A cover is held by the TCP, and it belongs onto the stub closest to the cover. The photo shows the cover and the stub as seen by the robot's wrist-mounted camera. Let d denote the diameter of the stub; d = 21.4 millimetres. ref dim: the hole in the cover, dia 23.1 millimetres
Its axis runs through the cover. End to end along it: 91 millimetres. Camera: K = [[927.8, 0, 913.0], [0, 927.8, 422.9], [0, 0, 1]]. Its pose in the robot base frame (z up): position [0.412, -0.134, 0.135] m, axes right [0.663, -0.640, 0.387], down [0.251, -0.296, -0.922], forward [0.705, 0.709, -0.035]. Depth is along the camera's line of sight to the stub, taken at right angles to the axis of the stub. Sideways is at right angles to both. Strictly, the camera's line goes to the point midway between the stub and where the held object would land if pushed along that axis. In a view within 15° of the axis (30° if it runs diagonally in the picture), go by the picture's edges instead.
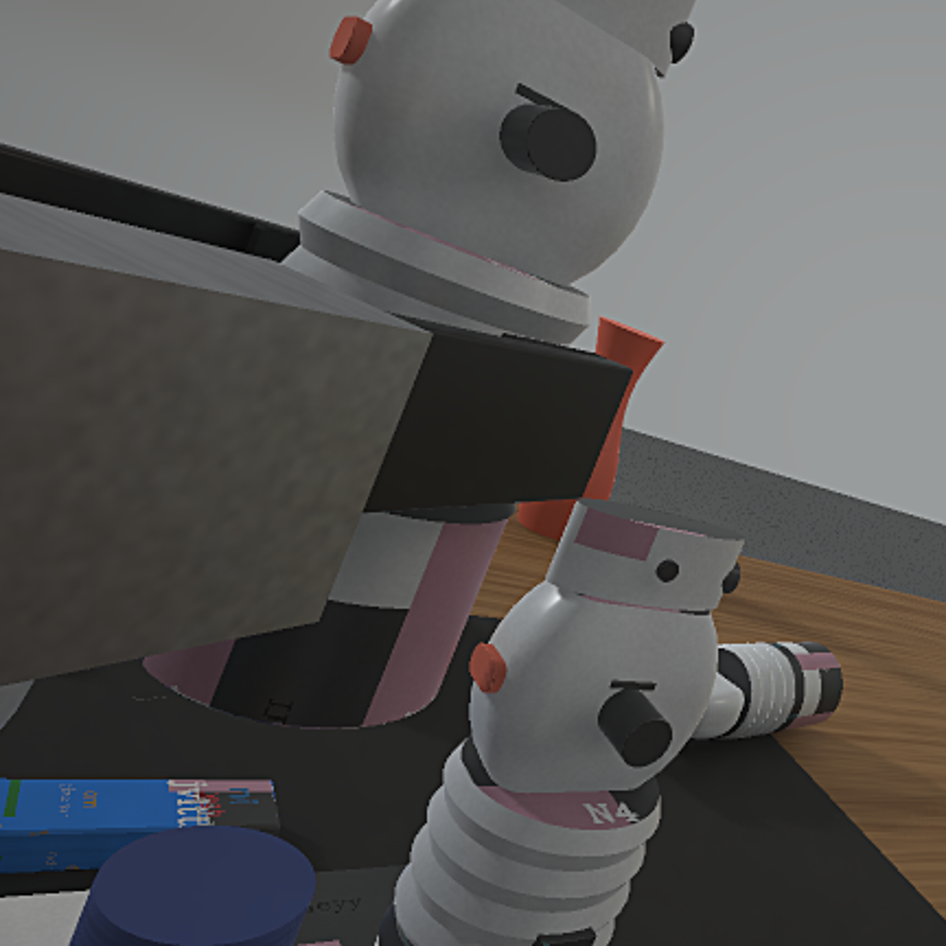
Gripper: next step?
It's lined up and straight, so slide it straight on.

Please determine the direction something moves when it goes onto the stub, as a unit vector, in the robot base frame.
[0.00, 0.00, -1.00]

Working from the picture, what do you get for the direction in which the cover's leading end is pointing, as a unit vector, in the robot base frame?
[0.00, 0.00, -1.00]

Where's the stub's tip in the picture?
(211, 880)

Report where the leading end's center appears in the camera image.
(299, 660)

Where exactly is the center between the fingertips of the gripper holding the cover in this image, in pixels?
(466, 369)

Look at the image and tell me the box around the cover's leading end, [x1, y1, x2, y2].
[134, 601, 438, 730]

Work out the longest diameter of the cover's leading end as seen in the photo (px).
308

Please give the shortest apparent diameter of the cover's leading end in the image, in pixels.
122

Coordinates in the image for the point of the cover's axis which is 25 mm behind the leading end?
(379, 460)

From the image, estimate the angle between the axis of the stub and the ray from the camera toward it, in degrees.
55

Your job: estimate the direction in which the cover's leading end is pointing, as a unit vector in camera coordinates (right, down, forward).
[-0.39, 0.92, 0.04]

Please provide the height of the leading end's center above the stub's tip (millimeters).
28.1

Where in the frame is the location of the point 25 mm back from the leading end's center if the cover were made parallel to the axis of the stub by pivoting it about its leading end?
(379, 460)

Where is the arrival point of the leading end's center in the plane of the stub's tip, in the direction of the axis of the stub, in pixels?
(211, 880)
